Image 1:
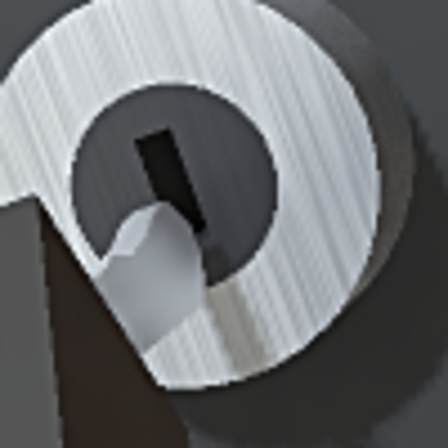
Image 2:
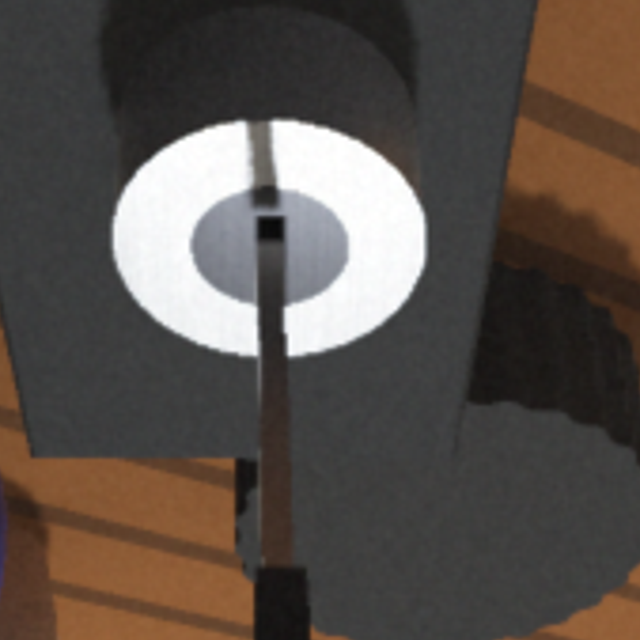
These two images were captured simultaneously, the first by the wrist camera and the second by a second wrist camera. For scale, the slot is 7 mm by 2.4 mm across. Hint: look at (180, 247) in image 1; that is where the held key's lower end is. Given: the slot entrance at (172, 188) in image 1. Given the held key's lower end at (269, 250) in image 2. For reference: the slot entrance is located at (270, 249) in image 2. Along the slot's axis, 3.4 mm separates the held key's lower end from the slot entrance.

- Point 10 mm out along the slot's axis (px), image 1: (129, 213)
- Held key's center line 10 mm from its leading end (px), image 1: (137, 278)
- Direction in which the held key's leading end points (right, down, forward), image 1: [0.39, -0.19, 0.90]
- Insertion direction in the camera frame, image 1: [0.39, -0.18, 0.90]
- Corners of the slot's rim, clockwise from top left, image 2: (255, 214), (286, 215), (285, 282), (255, 282)
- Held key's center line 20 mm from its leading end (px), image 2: (274, 461)
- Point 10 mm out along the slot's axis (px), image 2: (272, 346)
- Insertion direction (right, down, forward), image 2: [-0.05, -0.88, 0.48]
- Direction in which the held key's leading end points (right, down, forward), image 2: [-0.05, -0.87, 0.48]
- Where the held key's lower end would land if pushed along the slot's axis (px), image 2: (268, 217)
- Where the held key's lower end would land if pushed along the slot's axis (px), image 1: (194, 238)

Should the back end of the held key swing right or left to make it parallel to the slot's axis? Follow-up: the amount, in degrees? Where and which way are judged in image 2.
0°

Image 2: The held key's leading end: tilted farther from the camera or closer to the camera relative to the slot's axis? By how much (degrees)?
0°

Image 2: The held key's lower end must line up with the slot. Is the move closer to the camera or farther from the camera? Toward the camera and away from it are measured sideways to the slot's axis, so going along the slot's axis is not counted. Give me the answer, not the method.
Farther

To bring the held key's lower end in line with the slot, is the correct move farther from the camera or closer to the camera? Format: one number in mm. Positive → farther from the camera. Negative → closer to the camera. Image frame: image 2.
3.2

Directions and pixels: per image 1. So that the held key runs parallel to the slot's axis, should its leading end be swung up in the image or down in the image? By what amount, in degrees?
0°

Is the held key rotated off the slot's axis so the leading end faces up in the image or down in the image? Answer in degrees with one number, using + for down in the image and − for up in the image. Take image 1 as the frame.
0
